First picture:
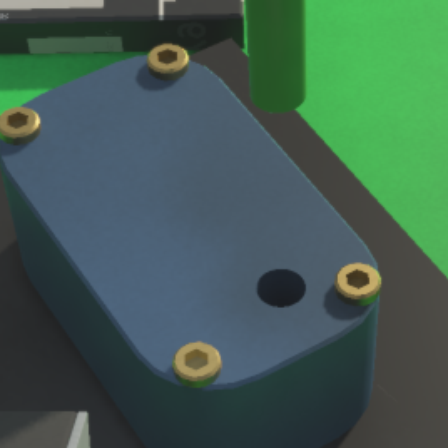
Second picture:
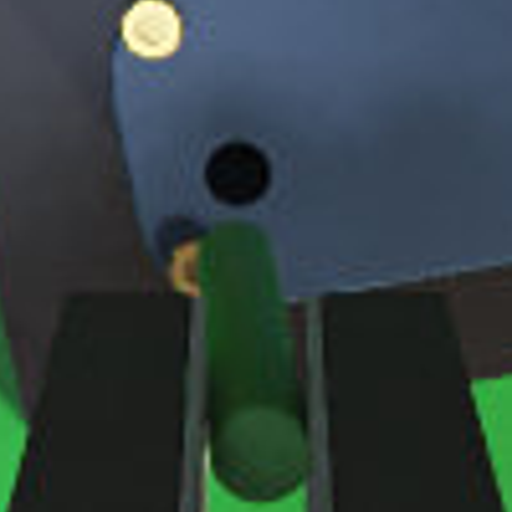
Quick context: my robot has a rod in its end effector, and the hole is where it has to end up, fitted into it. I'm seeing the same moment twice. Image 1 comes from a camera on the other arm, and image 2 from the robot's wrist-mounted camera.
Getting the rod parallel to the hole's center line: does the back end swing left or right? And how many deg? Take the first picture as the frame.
right, 0.7°
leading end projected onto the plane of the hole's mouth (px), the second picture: (238, 174)
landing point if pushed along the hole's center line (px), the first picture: (281, 287)

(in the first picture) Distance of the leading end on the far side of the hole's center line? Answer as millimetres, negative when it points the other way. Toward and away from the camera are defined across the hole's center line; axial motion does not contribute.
0.0
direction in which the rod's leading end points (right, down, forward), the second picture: [-0.04, -0.28, 0.96]
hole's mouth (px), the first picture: (281, 287)
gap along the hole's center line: 34.1 mm
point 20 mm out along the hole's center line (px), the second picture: (236, 218)
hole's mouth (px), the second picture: (238, 174)
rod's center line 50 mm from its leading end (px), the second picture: (259, 445)
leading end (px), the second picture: (234, 255)
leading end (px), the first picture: (278, 95)

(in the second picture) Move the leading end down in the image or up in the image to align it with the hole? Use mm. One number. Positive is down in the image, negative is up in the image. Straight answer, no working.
0.0
